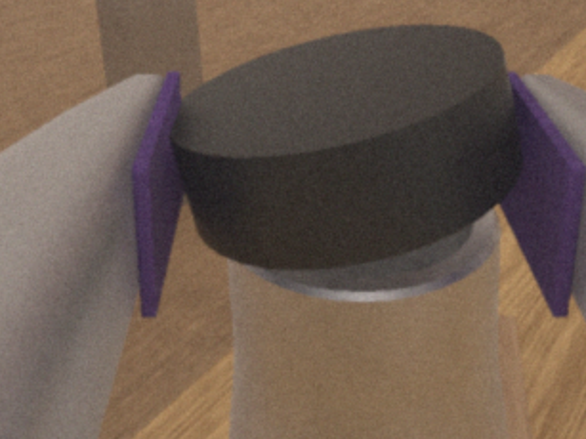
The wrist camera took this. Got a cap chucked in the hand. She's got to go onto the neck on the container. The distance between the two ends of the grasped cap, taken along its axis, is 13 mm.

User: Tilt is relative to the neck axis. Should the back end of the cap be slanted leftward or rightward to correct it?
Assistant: It should be slanted rightward.
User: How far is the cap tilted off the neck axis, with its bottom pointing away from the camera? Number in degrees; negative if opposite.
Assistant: -2.4
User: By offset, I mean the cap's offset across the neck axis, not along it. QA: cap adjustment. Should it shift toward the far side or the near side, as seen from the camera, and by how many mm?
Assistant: Far side, 7 mm
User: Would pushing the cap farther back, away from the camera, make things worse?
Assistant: No
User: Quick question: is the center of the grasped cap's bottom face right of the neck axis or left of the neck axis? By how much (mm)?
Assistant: left, 1 mm
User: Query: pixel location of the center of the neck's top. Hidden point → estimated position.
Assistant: (360, 212)
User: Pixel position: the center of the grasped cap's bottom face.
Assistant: (355, 178)
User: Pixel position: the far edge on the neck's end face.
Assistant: (358, 154)
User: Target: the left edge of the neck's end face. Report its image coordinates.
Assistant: (231, 214)
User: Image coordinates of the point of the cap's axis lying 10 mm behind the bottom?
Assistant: (337, 104)
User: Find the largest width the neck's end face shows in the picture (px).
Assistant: 263 px
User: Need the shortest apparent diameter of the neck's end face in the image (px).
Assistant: 137 px
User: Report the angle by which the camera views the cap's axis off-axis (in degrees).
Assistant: 65.1 deg
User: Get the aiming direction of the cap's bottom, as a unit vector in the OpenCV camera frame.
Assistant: [0.24, 0.94, 0.23]
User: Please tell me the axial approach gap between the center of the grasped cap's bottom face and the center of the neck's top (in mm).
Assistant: 9 mm
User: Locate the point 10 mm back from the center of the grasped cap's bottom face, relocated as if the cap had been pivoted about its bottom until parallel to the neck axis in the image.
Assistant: (352, 103)
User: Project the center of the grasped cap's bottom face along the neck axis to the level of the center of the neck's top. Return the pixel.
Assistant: (357, 239)
